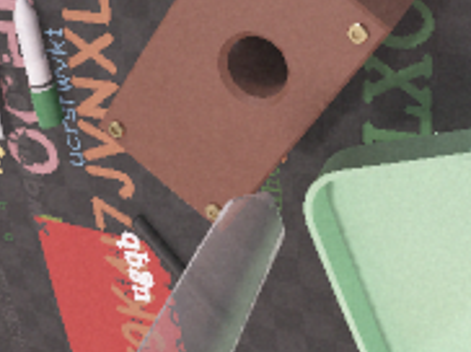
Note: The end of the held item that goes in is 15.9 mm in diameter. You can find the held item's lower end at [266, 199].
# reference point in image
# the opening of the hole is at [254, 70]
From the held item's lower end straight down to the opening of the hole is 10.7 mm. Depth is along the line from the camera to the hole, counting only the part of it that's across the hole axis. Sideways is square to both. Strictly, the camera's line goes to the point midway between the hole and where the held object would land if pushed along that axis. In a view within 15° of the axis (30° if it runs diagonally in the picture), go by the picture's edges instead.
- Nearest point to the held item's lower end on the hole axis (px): [236, 88]

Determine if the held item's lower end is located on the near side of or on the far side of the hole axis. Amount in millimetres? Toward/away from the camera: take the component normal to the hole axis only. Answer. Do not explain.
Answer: Far side, 19.9 mm

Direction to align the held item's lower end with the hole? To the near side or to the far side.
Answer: Near side
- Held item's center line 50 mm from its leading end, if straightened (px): [179, 326]
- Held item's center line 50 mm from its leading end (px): [206, 312]

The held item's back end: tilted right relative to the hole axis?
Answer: Yes

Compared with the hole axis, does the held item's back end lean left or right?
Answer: Right
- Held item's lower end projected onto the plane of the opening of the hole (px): [281, 177]

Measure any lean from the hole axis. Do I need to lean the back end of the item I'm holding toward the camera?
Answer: No.

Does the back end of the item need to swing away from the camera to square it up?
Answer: Yes

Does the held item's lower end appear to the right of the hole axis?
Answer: Yes

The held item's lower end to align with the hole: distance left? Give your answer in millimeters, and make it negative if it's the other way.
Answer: 22.5
